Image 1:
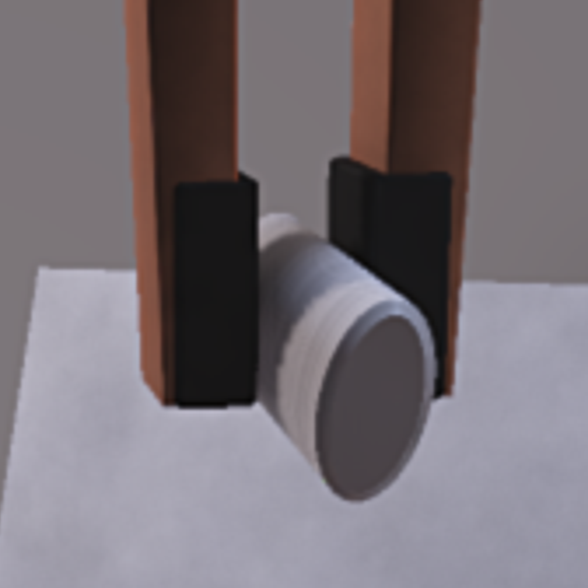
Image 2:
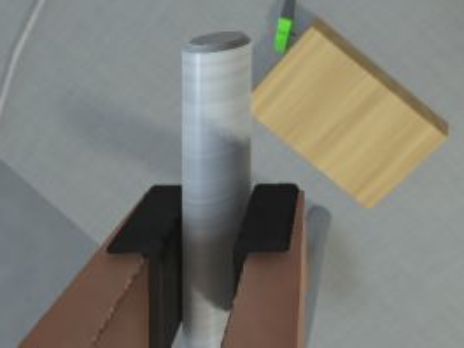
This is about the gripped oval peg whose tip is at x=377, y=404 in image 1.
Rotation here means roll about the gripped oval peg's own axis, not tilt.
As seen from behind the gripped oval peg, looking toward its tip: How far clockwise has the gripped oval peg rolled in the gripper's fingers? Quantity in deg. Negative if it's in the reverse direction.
-12
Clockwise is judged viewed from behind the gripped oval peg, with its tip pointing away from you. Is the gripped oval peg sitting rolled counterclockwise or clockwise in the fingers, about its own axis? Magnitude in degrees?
12 degrees counterclockwise
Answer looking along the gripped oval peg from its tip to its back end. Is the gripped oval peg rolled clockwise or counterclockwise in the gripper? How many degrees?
12 degrees clockwise
